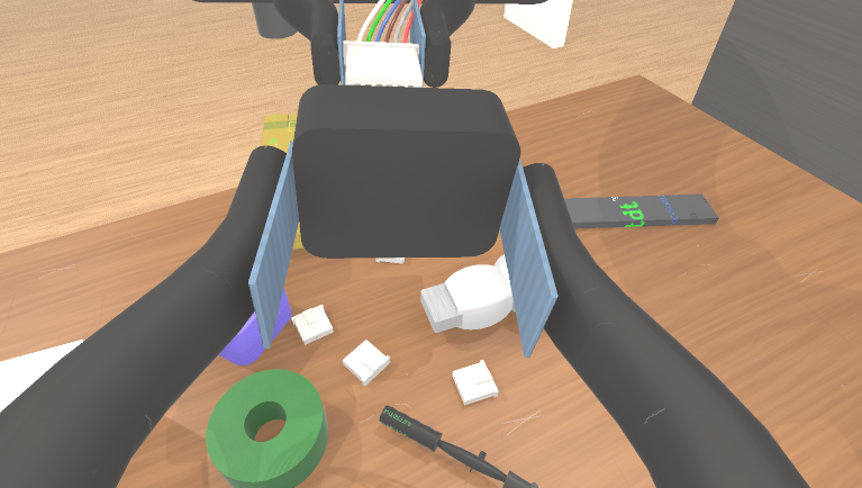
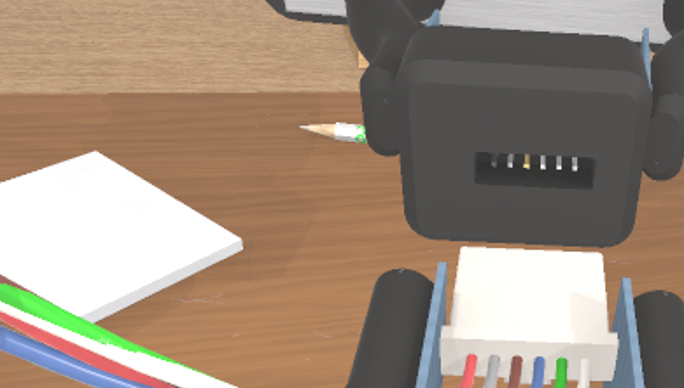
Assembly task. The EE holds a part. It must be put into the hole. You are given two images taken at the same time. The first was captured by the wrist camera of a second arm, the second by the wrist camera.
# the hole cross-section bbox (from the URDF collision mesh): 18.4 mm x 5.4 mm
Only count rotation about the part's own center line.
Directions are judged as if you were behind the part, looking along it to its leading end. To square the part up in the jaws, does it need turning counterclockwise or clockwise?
Clockwise
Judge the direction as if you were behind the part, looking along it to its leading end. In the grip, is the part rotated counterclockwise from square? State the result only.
Yes
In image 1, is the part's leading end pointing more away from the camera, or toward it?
Toward
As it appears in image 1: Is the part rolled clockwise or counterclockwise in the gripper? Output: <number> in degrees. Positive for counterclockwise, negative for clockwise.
-3
